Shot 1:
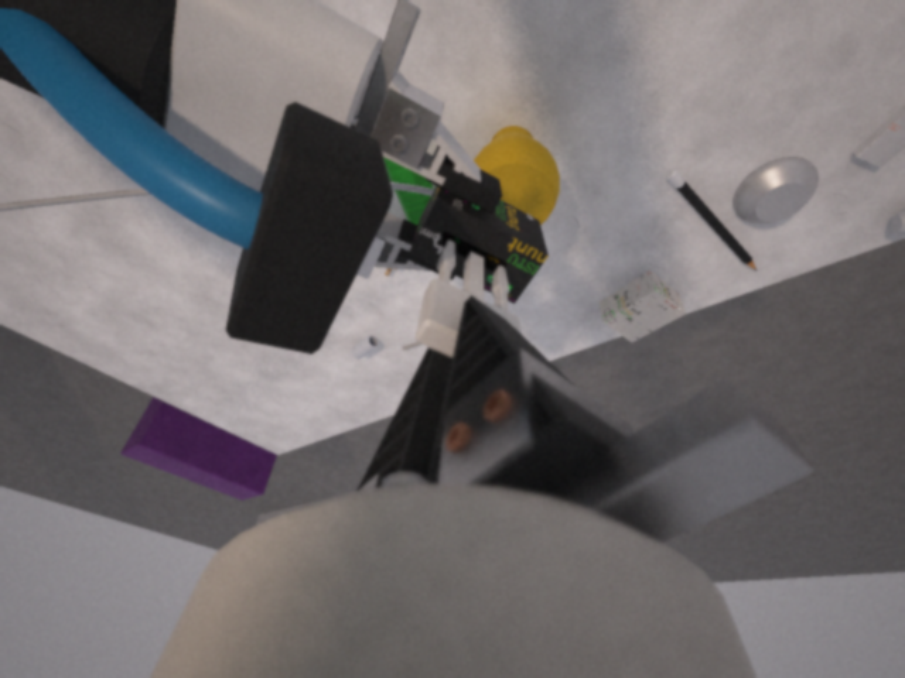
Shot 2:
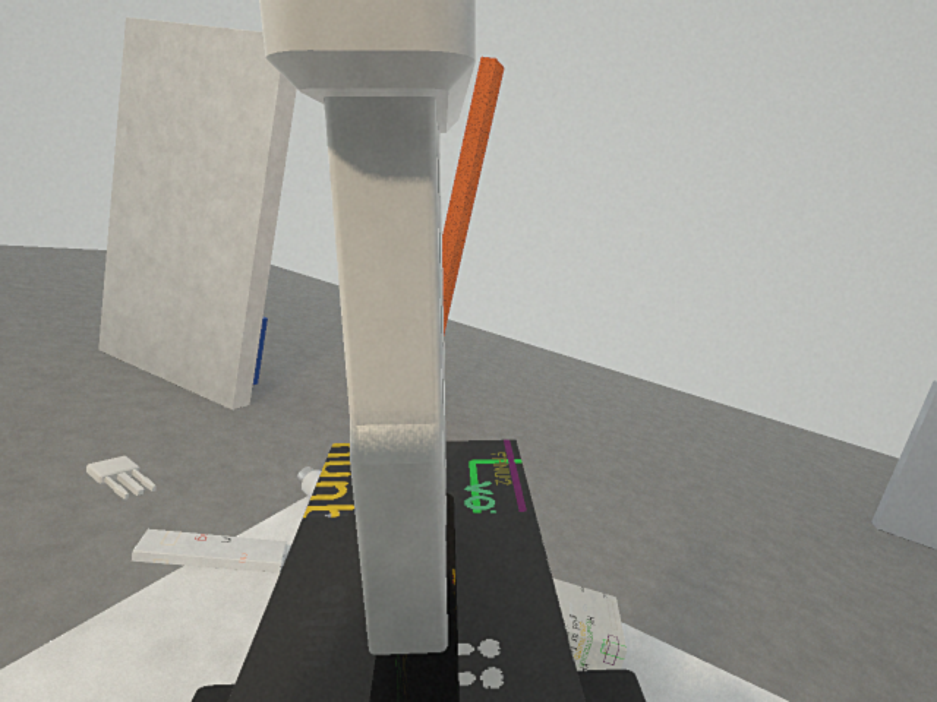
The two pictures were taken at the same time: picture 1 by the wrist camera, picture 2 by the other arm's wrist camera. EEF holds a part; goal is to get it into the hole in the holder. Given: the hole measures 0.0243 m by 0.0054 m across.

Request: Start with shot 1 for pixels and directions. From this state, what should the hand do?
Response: It's lined up and straight, so push it straight in.

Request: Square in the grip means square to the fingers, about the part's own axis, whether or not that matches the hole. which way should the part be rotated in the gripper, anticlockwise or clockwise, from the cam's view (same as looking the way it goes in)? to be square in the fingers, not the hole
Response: clockwise

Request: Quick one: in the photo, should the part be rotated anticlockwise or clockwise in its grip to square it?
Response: It should be rotated clockwise in its grip.
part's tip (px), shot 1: [474, 260]
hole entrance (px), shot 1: [472, 253]
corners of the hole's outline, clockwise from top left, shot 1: [444, 230], [508, 262], [500, 275], [436, 244]
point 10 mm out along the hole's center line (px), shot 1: [472, 267]
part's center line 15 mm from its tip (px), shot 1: [473, 282]
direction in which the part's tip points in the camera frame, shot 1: [0.05, -0.59, 0.81]
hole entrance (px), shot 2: [421, 585]
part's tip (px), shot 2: [416, 531]
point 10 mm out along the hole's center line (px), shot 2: [416, 471]
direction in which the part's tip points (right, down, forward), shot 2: [0.00, 0.95, 0.31]
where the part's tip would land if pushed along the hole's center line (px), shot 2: [418, 581]
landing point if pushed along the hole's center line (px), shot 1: [474, 253]
